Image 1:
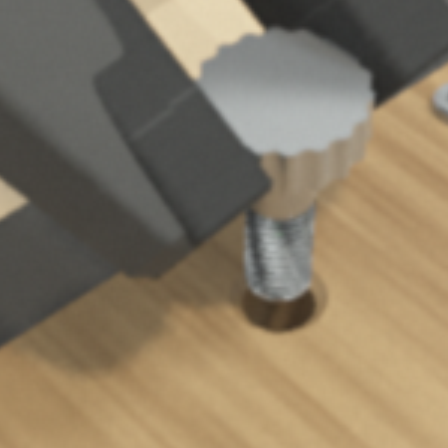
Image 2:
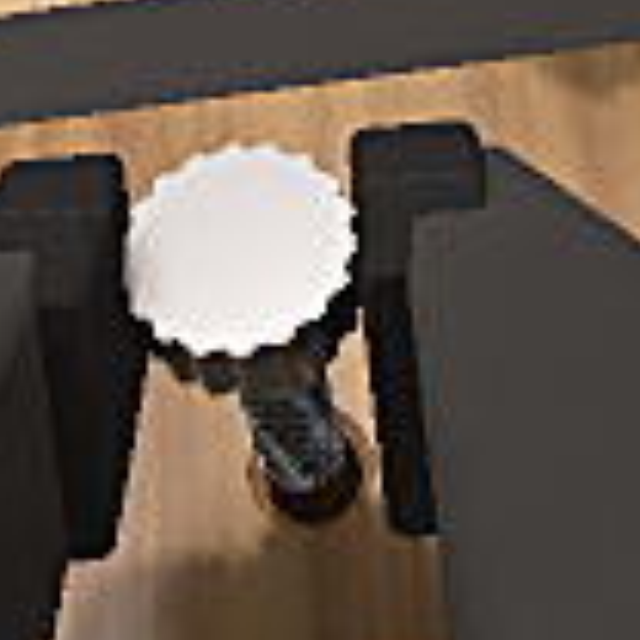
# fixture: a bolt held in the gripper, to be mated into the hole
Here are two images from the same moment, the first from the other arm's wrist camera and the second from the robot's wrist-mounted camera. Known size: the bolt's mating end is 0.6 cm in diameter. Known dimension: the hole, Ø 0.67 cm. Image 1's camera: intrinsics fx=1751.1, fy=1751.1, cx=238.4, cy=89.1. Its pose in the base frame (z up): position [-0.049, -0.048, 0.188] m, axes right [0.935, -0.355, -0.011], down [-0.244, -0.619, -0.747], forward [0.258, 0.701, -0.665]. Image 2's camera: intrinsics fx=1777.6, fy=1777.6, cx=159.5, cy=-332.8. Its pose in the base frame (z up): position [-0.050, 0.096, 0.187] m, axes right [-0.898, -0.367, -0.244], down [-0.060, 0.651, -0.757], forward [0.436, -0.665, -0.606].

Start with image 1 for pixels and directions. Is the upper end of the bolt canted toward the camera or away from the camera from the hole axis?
Toward
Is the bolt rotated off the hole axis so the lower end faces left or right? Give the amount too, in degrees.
Left, 1°
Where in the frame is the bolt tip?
(278, 276)
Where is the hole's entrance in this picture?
(278, 296)
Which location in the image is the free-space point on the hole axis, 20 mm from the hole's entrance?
(279, 131)
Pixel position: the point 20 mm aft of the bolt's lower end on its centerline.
(282, 115)
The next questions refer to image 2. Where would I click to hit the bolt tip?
(303, 448)
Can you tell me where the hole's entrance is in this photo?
(310, 467)
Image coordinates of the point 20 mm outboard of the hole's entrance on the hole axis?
(247, 308)
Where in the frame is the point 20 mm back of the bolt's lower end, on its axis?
(245, 272)
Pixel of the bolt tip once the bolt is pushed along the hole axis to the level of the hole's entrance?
(311, 468)
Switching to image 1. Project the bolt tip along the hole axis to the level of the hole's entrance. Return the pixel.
(278, 296)
